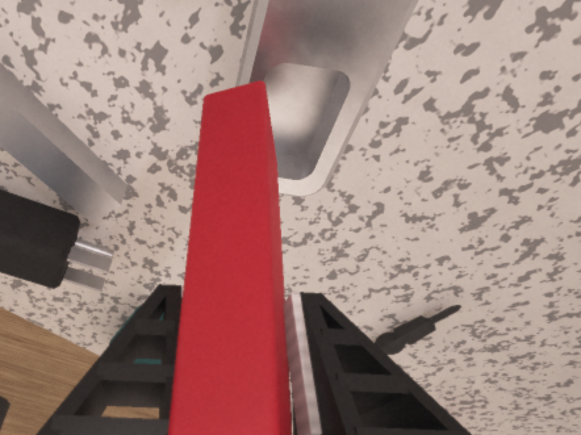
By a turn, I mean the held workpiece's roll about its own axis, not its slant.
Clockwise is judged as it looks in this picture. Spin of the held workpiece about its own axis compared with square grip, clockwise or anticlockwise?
Anticlockwise

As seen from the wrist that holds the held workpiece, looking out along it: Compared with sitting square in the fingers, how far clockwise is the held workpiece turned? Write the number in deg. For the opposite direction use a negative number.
-24

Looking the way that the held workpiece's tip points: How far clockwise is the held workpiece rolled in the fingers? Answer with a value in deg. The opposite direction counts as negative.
-24
